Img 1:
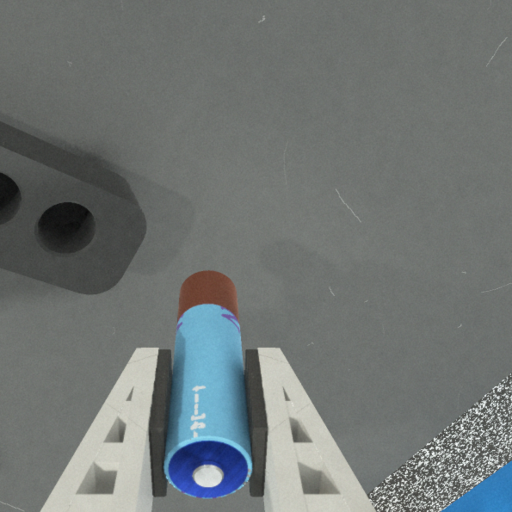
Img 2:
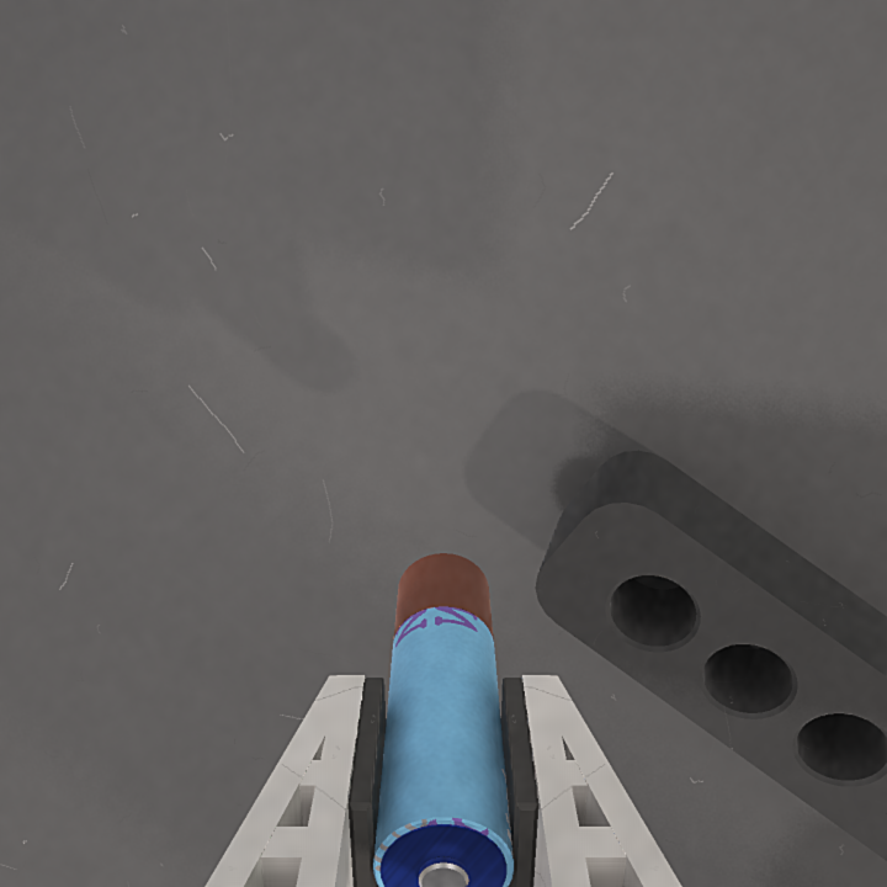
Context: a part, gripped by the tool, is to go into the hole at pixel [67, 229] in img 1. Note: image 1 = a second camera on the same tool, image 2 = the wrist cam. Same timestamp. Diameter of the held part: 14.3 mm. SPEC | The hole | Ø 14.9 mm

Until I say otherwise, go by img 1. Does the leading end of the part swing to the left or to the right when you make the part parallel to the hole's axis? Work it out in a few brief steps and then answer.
Leading end at (208, 294)
50 mm back along its center line: (208, 470)
If it were straight, that would be at (299, 457)
The difference has a component of 90.6 px to the left
At about 6.17 px/mm, that's 90.6 / 6.17 = 14.7 mm
Its back end leans asin(14.7 / 50) = 17° that way, so its leading end points to the right
=> Left
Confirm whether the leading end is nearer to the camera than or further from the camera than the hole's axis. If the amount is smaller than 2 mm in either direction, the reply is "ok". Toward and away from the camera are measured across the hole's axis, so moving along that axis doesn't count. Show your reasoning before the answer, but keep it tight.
Img 1: leading end at (208, 294), hole at (67, 229)
Img 2: leading end at (443, 591), hole at (652, 613)
Let g be the gap along the axis, d the offset away from img 1's camera, and s the offset to the right in img 1
s ≈ 27.5 mm
In img 1 it looks 21.2 mm out along the axis: 0.43 g + 0.88 d - 0.21 s = 21.2
In img 2 it looks 2.5 mm out along the axis: 0.57 g - 0.79 d + 0.21 s = 2.5
Solving: g = 21.9 mm, d = 20.0 mm
=> Further
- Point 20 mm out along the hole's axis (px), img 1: (72, 267)
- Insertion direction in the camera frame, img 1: [-0.30, -0.38, 0.87]
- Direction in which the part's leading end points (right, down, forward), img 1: [0.00, -0.40, 0.91]
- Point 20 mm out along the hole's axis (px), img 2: (641, 687)
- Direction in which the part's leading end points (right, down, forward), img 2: [0.00, -0.40, 0.91]
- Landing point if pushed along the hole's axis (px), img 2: (480, 525)
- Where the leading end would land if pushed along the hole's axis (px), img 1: (185, 253)
